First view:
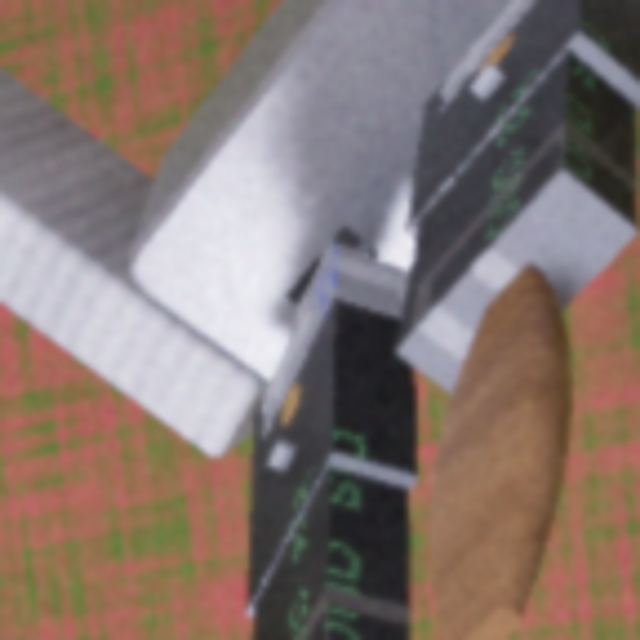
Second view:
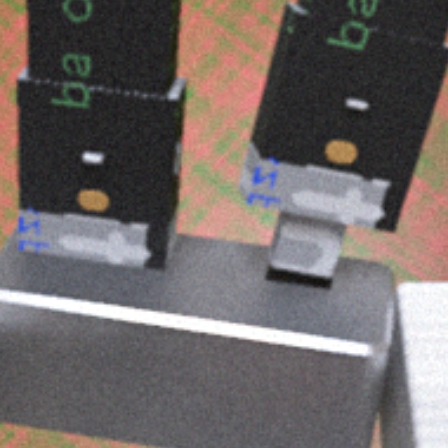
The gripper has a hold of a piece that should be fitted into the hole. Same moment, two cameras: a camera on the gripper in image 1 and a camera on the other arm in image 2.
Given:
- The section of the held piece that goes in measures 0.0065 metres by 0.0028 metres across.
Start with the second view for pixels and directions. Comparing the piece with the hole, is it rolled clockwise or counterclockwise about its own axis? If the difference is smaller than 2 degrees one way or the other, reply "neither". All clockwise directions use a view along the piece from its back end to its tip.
Counterclockwise
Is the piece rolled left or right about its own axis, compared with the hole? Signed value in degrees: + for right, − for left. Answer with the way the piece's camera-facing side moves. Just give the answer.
15.7
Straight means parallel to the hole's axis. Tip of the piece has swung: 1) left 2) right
1
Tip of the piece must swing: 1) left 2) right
2
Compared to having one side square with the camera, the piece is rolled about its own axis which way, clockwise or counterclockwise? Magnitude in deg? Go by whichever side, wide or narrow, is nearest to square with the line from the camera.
16.9 degrees counterclockwise
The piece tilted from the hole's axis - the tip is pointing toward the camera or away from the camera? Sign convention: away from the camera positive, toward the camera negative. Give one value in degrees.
-12.1
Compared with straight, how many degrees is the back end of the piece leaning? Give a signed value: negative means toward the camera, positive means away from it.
+12.1°
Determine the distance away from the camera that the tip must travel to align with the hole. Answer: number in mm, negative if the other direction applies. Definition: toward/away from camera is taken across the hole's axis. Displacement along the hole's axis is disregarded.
0.0
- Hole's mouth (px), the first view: (332, 274)
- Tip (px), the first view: (332, 280)
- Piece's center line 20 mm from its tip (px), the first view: (329, 490)
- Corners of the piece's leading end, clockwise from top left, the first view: (330, 239), (369, 252), (334, 320), (296, 308)
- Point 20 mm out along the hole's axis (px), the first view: (302, 422)
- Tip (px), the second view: (299, 267)
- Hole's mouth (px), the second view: (299, 277)
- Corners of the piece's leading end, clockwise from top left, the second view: (266, 257), (325, 268), (331, 277), (271, 266)
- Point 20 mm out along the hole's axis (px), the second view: (324, 94)
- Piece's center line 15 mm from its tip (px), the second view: (339, 127)
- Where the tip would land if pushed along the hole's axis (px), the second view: (297, 277)
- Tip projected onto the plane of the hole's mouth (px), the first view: (334, 273)
